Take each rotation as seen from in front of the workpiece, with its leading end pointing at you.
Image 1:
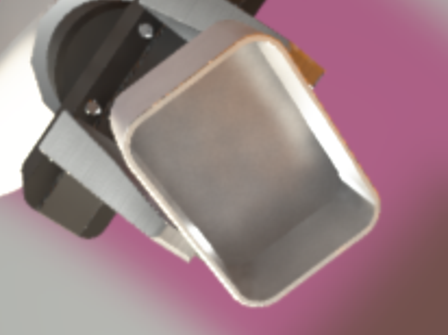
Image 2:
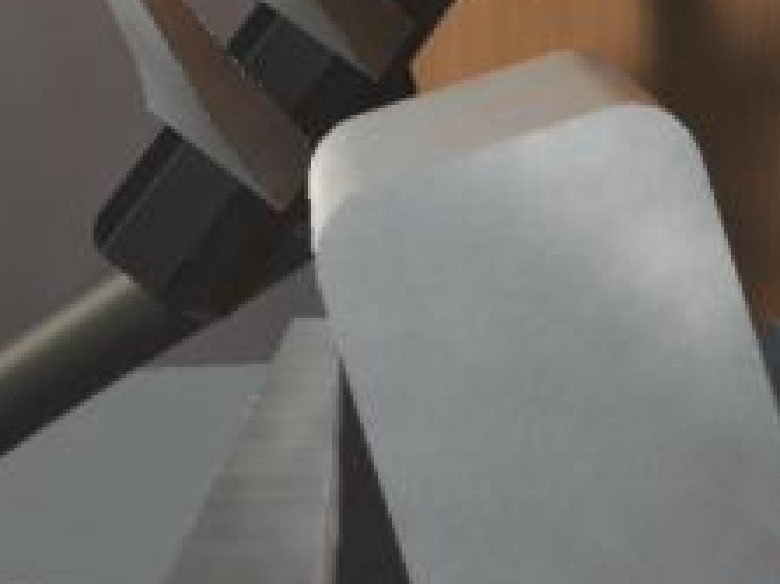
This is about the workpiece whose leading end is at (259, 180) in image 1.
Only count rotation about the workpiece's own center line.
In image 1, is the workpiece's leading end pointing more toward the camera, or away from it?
Toward

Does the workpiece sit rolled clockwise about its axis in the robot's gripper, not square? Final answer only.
Yes

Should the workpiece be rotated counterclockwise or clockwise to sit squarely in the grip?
Counterclockwise
